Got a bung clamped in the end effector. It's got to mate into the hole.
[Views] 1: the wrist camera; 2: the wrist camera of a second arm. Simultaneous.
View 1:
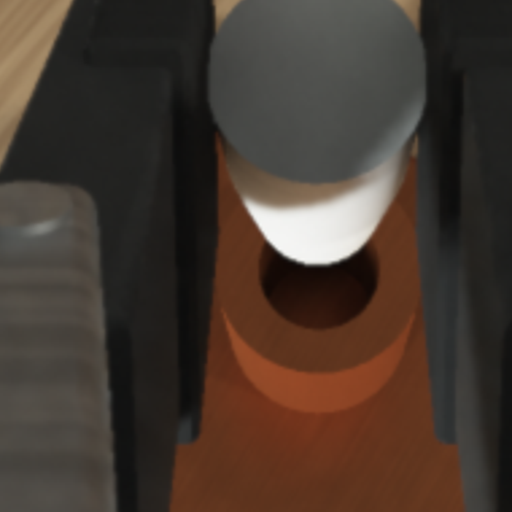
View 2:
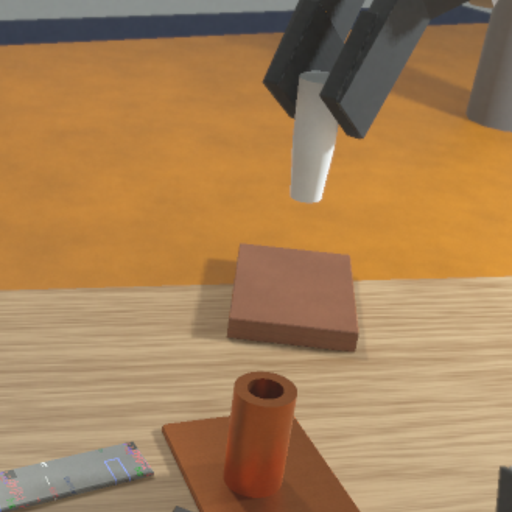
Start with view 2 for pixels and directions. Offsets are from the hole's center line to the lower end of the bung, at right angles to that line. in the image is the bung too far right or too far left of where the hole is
too far right

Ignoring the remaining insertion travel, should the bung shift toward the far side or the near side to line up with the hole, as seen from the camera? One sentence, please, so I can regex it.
It should shift toward the near side.
